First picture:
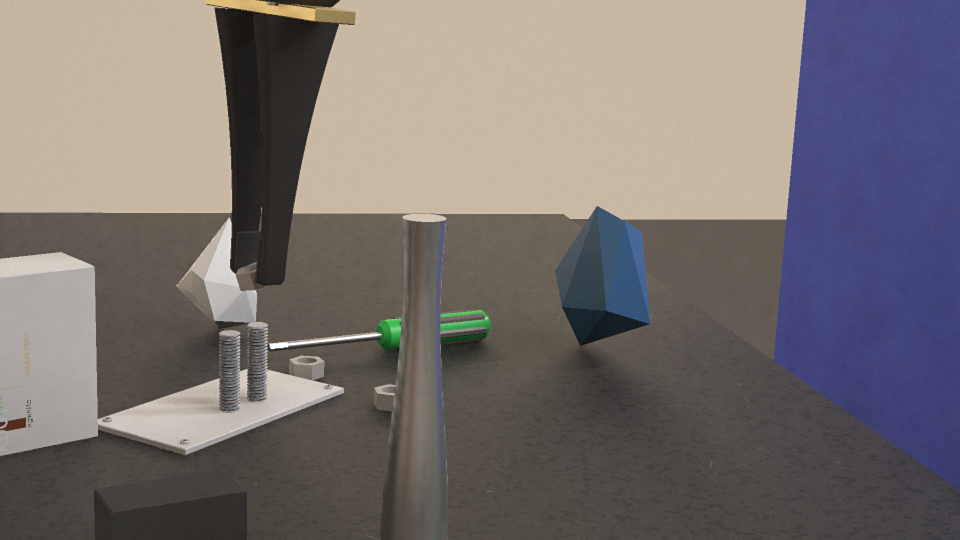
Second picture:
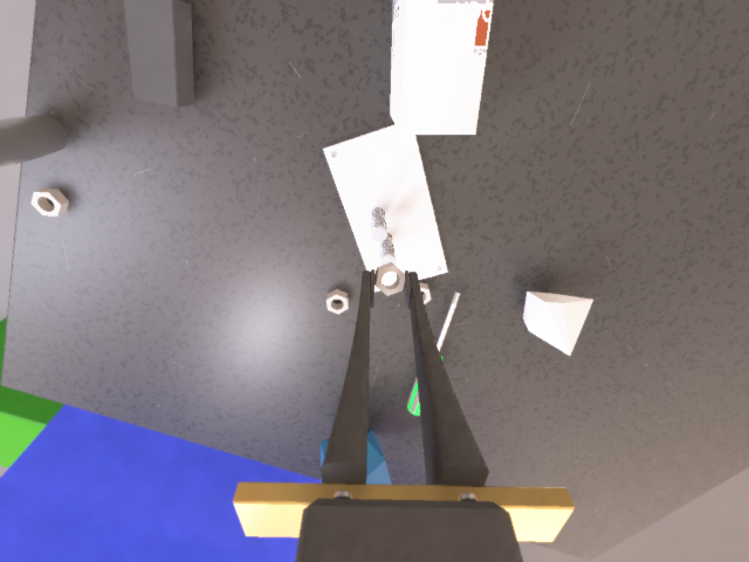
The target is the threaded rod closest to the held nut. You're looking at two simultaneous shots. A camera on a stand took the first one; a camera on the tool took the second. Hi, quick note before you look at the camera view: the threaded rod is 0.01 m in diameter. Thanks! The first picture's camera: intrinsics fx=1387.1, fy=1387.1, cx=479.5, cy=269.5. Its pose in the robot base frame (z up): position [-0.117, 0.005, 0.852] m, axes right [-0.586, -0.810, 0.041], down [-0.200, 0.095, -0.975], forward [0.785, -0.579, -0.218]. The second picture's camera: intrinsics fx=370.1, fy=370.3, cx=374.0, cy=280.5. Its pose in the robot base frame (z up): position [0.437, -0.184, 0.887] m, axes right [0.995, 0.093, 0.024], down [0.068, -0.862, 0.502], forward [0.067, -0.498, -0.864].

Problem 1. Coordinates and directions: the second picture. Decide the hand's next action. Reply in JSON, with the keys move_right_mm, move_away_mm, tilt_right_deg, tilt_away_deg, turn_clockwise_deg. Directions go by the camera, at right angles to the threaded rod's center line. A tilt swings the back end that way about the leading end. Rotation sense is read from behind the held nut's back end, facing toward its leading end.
{"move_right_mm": 1.3, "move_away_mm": 0.6, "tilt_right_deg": -9, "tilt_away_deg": 15, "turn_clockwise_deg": 0}
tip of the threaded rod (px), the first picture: (257, 324)
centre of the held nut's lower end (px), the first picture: (258, 284)
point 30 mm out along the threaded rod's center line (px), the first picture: (257, 263)
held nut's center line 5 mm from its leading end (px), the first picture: (255, 274)
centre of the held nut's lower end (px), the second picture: (388, 277)
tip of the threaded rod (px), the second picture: (388, 262)
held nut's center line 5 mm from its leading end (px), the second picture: (389, 279)
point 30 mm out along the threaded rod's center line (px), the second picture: (391, 286)
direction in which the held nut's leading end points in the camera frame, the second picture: [-0.15, -0.25, 0.96]
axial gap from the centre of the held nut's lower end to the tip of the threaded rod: 20 mm
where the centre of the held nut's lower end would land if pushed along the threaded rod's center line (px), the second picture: (386, 261)
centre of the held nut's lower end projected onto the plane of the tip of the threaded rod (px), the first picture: (258, 325)
